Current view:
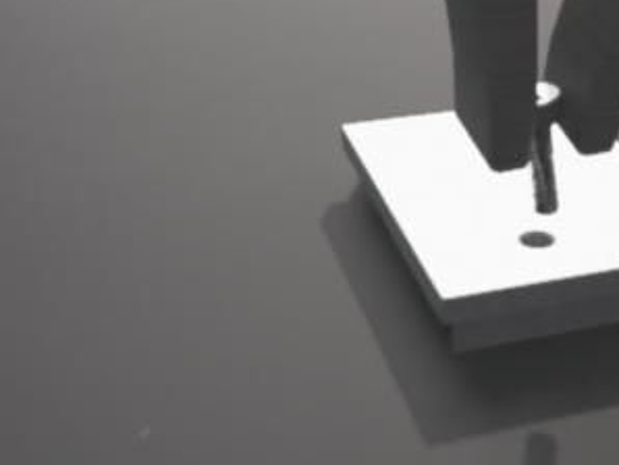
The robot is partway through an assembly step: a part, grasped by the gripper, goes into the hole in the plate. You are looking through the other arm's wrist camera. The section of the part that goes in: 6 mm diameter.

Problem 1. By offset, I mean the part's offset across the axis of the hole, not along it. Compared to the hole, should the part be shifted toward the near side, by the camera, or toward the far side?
Toward the far side, 4.3 mm.
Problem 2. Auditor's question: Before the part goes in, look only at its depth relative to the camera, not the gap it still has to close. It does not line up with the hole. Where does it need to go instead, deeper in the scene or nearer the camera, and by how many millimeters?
Deeper in the scene, 4.3 mm
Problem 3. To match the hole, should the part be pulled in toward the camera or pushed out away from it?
Pushed out
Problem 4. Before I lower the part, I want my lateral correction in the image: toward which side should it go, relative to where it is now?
The left.
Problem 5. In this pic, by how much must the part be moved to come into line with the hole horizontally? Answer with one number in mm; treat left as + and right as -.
+2.0 mm
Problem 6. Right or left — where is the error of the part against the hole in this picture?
Right
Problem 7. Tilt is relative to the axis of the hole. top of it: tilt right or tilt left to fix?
right
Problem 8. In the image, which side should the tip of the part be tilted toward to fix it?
Left
